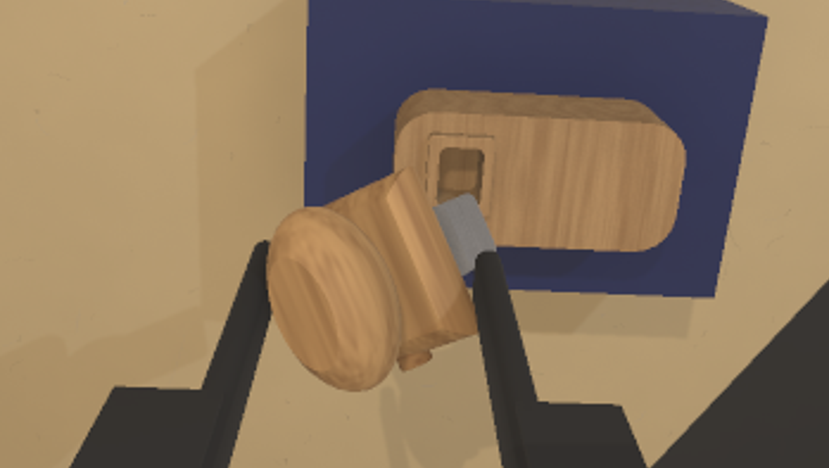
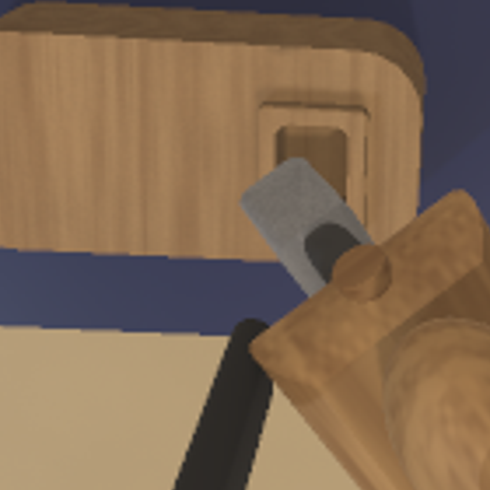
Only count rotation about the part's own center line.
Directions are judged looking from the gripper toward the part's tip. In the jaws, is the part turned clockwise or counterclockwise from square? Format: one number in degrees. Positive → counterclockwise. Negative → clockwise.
30
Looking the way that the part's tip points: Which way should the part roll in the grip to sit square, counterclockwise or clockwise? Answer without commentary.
clockwise
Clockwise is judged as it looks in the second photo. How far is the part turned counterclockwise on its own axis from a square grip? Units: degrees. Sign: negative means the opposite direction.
30
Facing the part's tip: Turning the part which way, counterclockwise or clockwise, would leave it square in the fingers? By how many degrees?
counterclockwise, 30°
